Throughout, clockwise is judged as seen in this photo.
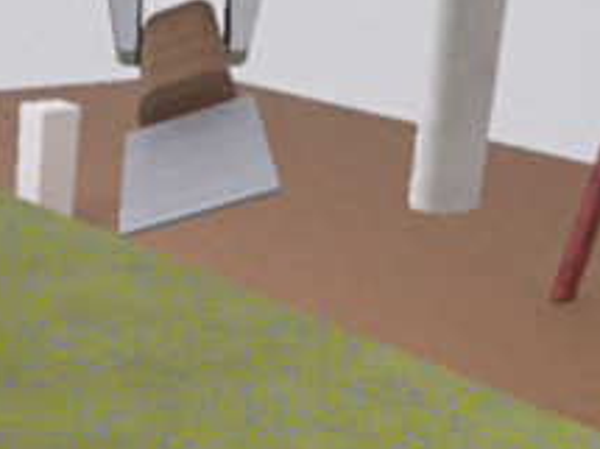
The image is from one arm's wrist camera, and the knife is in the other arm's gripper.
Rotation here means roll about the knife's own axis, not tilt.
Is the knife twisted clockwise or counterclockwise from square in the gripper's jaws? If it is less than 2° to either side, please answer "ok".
counterclockwise
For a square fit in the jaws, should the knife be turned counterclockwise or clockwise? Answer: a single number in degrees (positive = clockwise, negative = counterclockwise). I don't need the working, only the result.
+18
